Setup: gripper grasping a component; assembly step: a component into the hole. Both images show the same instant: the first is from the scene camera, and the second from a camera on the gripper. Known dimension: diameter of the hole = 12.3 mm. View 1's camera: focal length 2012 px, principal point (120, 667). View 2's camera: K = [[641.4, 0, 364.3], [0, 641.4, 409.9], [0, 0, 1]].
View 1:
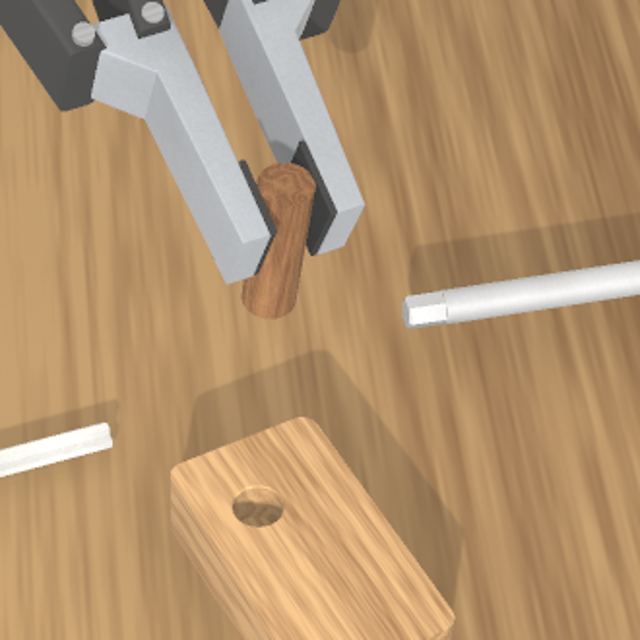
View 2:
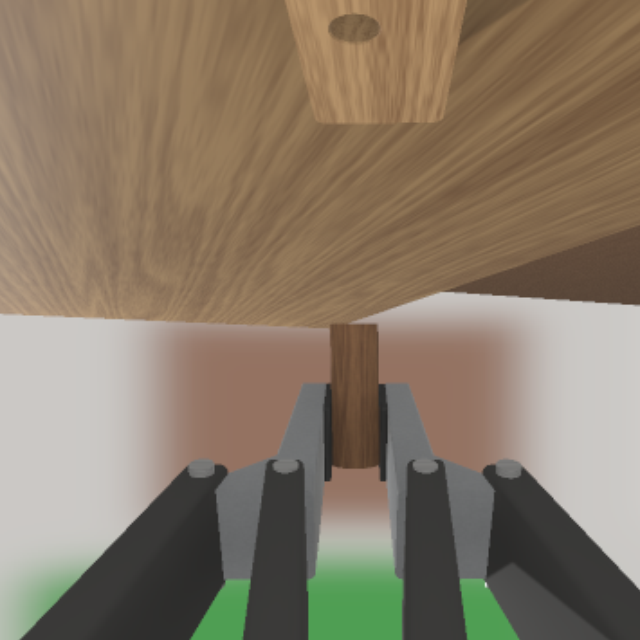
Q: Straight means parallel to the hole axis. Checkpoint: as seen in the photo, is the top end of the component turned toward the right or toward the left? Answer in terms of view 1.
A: right
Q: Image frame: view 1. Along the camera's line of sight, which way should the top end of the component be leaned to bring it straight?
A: Away from the camera
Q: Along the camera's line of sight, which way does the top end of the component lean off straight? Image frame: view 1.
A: Toward the camera
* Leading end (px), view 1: (268, 297)
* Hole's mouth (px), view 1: (258, 506)
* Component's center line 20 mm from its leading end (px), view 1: (278, 235)
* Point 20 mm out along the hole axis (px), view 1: (260, 452)
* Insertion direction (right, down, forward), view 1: [0.02, 0.57, 0.82]
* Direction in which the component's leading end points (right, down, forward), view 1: [-0.04, 0.49, 0.87]
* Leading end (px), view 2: (353, 323)
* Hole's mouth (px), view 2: (354, 30)
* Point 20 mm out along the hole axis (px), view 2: (354, 112)
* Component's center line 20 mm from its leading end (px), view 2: (355, 405)
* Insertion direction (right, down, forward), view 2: [0.00, -1.00, -0.02]
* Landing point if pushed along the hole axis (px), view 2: (354, 30)
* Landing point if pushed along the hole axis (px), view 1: (257, 506)
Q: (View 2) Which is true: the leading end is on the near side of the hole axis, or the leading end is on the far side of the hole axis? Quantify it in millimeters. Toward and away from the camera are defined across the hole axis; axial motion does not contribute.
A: 0.1 mm to the far side
